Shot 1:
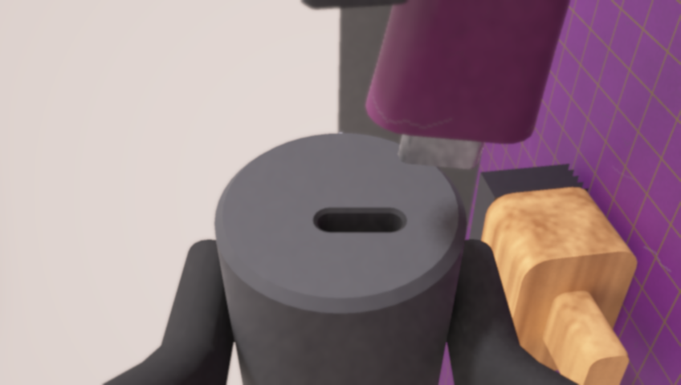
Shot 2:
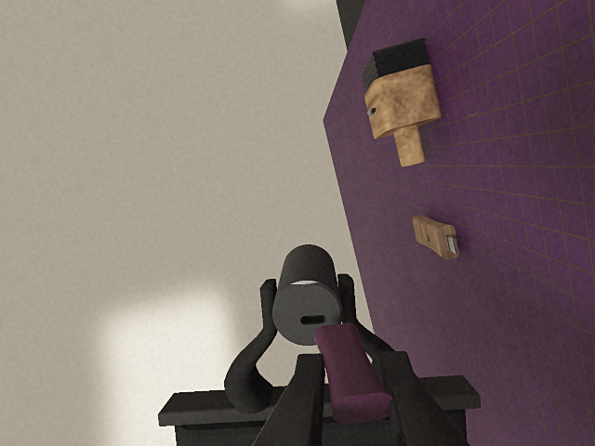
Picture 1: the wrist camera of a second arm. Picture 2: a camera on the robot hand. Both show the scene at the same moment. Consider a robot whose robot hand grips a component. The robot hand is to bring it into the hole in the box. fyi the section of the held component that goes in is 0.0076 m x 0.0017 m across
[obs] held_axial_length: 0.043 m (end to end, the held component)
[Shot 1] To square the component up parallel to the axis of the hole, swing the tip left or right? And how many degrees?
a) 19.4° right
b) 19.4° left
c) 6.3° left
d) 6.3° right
d
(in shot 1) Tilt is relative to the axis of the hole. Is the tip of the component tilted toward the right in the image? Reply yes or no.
no
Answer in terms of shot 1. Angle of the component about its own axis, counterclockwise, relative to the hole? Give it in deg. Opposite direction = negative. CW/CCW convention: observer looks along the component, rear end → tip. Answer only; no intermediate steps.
0.0
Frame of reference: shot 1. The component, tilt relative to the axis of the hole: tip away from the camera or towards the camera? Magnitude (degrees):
towards, 1.0°
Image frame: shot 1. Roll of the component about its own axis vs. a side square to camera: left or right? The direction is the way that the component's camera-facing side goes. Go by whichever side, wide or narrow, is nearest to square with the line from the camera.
right
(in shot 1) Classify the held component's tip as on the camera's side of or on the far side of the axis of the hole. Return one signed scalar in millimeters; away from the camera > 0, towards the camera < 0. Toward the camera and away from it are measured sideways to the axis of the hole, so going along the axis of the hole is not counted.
1.2
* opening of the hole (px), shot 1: [359, 219]
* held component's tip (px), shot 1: [437, 160]
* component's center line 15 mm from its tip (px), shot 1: [476, 16]
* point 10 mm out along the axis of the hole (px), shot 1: [362, 142]
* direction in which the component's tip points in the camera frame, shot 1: [-0.11, 0.73, 0.67]
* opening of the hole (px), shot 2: [313, 319]
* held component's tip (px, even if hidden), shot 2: [333, 327]
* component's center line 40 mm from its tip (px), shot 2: [360, 401]
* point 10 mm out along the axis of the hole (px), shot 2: [313, 333]
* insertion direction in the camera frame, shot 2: [0.03, -0.21, 0.98]
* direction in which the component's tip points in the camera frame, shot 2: [-0.08, -0.19, 0.98]
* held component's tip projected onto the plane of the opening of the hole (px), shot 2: [332, 317]
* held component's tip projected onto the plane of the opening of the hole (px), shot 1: [430, 217]
